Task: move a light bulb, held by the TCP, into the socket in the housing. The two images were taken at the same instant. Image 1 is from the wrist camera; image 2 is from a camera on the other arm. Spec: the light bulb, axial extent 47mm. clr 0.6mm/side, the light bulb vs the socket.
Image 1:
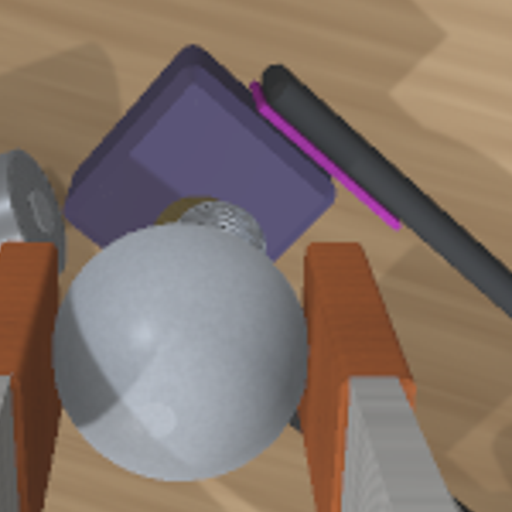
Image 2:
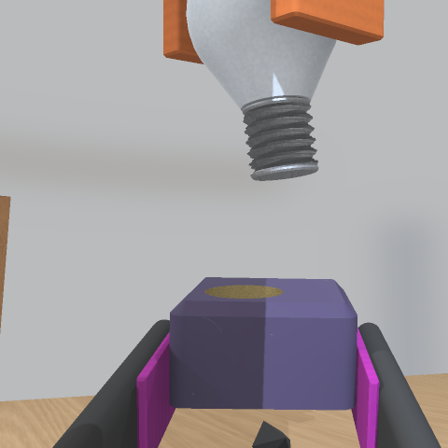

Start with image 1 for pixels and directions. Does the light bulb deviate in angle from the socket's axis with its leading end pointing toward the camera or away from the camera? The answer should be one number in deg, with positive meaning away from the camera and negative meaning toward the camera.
-3
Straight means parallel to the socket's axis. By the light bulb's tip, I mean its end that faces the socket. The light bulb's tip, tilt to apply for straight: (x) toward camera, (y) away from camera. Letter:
y
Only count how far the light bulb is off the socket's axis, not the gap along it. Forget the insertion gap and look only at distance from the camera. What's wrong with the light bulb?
Too close to the camera.
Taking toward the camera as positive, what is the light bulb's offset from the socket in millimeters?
7.6 mm
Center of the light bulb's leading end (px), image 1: (218,244)
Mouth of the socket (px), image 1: (198,240)
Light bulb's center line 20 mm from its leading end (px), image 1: (196,307)
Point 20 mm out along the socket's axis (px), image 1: (199,288)
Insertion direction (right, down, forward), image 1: [0.02, -0.43, 0.90]
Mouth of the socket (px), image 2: (244,291)
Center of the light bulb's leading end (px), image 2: (285,175)
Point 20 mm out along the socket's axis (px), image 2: (245,187)
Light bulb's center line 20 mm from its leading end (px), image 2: (271,75)
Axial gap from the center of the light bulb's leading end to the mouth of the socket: 2.27 cm
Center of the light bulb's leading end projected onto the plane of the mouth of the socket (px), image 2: (283,289)
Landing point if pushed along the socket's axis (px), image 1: (214,194)
